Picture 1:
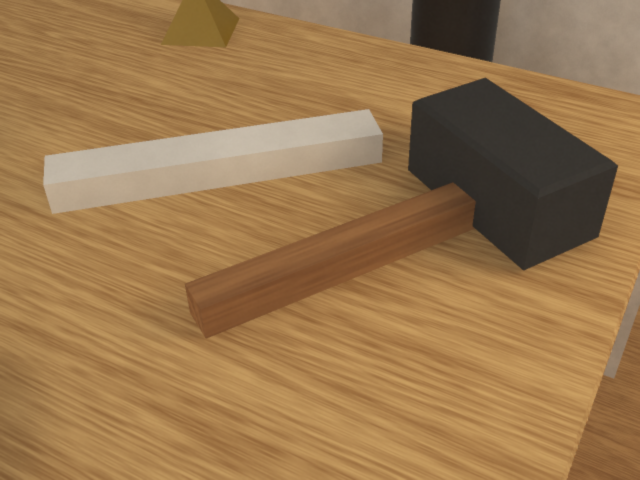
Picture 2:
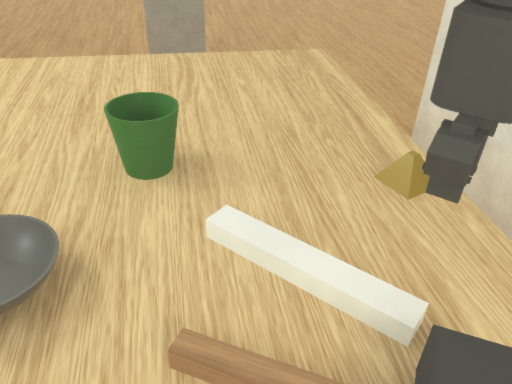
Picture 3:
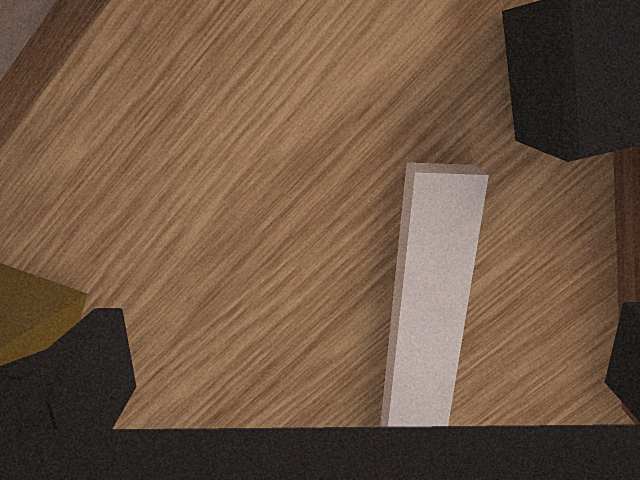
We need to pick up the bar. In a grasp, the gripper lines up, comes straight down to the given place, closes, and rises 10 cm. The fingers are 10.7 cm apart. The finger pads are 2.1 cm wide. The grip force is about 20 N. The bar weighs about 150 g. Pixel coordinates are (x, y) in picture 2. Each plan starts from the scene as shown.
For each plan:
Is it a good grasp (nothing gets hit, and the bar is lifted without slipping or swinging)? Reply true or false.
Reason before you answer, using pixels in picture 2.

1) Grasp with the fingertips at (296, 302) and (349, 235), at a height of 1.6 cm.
Way in: clear.
The fingers overlap it by 0.6 cm from their tips.
Width at the pads: 3.3 cm
Once gripped, the pads press on it head-on.
Weight: about 150 g
Center of mass: (305, 266), 1.7 cm horizontally from the middle of where it's gripped
The pads can hold that.
Answer: true

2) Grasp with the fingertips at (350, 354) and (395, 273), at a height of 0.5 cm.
Way in: clear.
The fingers overlap it by 1.8 cm from their tips.
Width at the pads: 3.3 cm
Once gripped, the pads press on it about 5° from head-on.
Weight: about 150 g
Center of mass: (305, 266), 7.3 cm horizontally from the middle of where it's gripped
The pads can hold that.
Answer: true

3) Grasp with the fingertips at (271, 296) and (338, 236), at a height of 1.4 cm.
Way in: clear.
The fingers overlap it by 0.9 cm from their tips.
Width at the pads: 3.3 cm
Once gripped, the pads press on it head-on.
Weight: about 150 g
Center of mass: (305, 266), 0.2 cm horizontally from the middle of where it's gripped
The pads can hold that.
Answer: true

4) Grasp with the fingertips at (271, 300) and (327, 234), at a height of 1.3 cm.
Way in: clear.
The fingers overlap it by 1.0 cm from their tips.
Width at the pads: 3.3 cm
Once gripped, the pads press on it head-on.
Weight: about 150 g
Center of mass: (305, 266), 0.3 cm horizontally from the middle of where it's gripped
The pads can hold that.
Answer: true

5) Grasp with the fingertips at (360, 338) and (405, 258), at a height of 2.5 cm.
Way in: clear.
Between the pads: nothing. They close 0.3 cm short of it.
Answer: false

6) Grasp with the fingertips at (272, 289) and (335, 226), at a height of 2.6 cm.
Way in: clear.
Between the pads: nothing. They close 0.3 cm short of it.
Answer: false
